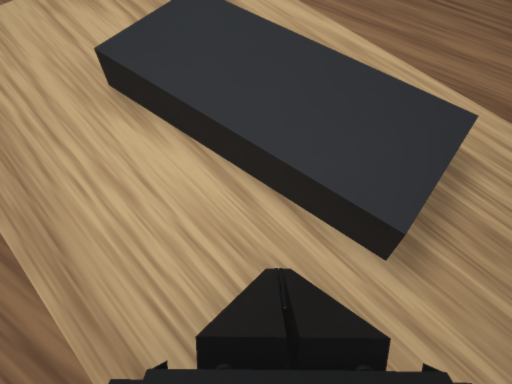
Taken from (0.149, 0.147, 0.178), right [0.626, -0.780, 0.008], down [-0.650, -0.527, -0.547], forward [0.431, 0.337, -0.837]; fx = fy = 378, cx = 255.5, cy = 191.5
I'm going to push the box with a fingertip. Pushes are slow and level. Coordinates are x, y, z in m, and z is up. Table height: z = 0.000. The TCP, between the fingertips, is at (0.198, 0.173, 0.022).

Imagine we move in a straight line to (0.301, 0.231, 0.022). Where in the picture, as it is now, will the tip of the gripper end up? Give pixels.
(302, 94)

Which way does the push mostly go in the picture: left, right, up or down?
up

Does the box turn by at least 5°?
Yes
